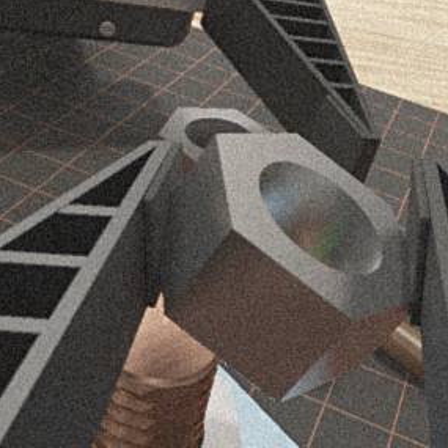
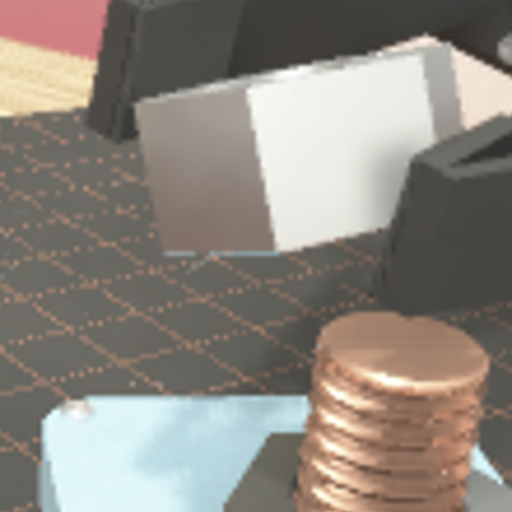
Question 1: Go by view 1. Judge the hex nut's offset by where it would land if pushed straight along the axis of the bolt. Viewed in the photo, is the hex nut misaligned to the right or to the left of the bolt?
Right
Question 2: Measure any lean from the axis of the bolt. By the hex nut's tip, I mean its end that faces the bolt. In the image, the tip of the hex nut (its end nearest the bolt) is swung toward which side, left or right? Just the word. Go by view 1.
left
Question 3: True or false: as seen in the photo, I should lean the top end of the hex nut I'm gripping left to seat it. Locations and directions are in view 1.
True
